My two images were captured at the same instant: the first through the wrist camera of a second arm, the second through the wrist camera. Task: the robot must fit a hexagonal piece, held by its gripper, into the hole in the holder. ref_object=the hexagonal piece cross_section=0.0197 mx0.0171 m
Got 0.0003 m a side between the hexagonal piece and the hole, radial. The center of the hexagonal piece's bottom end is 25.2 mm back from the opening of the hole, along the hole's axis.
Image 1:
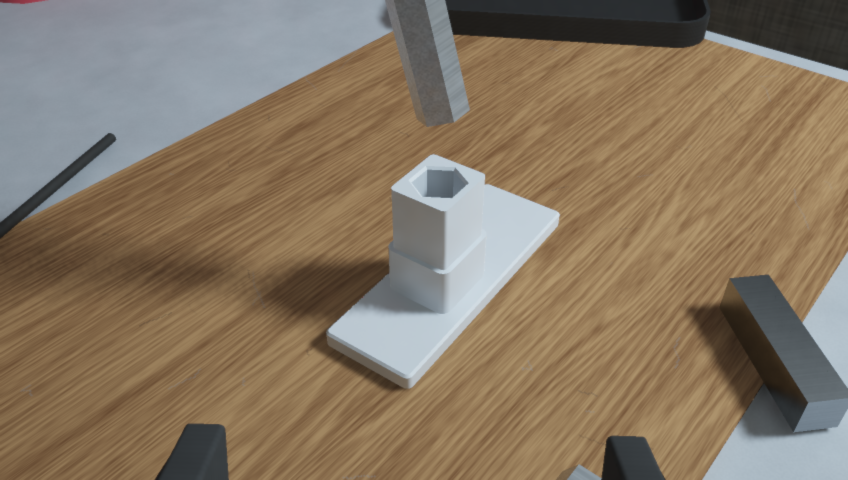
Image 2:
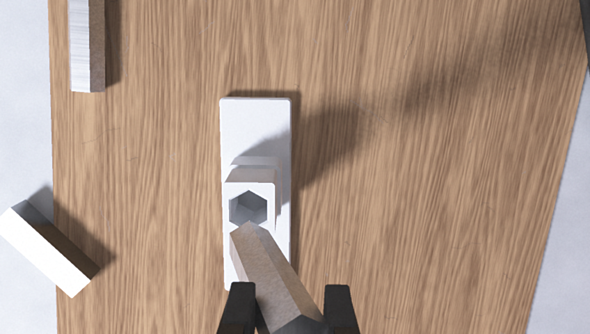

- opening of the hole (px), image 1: (438, 181)
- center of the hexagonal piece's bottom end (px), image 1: (443, 114)
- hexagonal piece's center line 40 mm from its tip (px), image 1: (416, 5)
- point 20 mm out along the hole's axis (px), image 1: (439, 136)
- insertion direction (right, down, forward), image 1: [0.00, 0.76, 0.65]
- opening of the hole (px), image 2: (249, 210)
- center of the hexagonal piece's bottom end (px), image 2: (248, 242)
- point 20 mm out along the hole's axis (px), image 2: (244, 225)
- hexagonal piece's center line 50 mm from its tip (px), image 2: (274, 295)
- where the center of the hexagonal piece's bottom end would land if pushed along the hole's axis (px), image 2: (254, 222)
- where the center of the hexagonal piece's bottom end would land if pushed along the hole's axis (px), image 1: (442, 172)
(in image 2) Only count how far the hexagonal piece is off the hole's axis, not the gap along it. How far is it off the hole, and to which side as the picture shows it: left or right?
3.8 mm to the right
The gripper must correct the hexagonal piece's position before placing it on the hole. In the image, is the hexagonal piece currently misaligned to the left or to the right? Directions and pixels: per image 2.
To the right
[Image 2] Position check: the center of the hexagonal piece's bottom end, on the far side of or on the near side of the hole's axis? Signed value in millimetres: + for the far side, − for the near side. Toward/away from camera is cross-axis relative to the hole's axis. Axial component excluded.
5.0
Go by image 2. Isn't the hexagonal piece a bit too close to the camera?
No
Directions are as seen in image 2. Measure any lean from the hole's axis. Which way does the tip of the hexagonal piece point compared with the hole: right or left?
Left
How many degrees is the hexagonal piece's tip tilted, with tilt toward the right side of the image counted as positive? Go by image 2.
-15°
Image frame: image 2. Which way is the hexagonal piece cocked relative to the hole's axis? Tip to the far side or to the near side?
far side
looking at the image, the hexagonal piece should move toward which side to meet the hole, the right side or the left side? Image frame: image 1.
the left side
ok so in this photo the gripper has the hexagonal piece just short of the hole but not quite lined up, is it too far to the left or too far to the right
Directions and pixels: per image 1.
too far to the right
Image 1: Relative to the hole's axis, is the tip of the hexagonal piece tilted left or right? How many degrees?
right, 14 degrees
